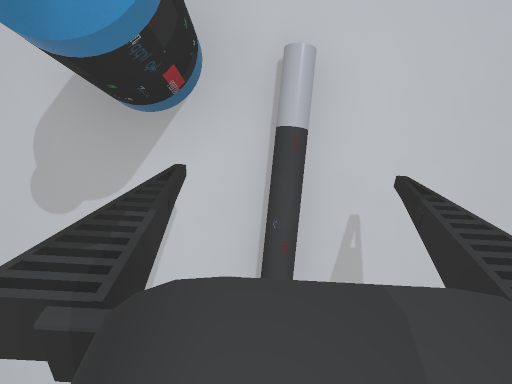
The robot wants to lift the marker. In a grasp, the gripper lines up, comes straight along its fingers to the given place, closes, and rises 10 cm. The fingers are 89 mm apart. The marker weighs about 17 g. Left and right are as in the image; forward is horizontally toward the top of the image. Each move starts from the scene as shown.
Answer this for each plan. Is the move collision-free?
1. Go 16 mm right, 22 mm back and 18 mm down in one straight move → Yes.
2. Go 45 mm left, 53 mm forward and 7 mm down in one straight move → No.
